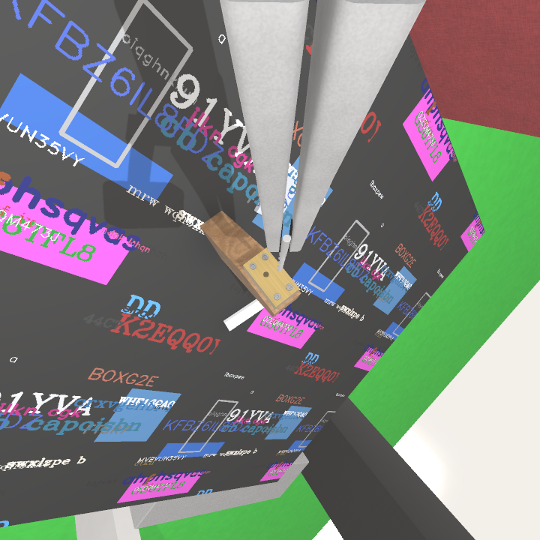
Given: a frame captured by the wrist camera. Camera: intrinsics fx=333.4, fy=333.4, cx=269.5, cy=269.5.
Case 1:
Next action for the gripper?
Move the grasped object 8.6 mm left and 1.6 mm up in the image. Then guide it straight in.
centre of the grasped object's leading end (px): [279, 269]
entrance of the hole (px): [266, 274]
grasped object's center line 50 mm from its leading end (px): [284, 248]
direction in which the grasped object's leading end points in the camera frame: [-0.03, 0.22, 0.97]
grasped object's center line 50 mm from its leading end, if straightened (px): [284, 248]
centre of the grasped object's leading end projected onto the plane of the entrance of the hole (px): [277, 276]
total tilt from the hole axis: 0°
